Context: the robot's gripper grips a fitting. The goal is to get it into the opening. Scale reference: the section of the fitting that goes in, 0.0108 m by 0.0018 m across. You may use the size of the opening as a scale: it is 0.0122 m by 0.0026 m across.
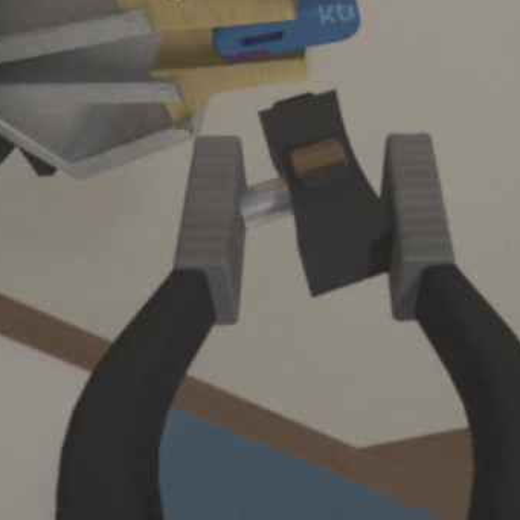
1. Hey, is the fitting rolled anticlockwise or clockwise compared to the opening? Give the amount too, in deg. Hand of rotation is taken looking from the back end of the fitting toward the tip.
2 degrees clockwise
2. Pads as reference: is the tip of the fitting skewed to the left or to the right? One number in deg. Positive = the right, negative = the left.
-15
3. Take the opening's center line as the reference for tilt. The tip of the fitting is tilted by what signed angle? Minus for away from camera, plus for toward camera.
-2°
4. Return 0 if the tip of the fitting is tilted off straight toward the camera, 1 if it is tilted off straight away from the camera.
1
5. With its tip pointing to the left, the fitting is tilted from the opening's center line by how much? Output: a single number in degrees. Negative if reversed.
11
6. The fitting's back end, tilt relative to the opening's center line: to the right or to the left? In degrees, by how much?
11 degrees right
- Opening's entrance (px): (261, 39)
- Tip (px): (292, 98)
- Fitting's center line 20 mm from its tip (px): (317, 166)
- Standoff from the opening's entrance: 21.1 mm
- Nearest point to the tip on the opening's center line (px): (262, 100)
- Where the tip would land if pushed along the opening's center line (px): (288, 37)
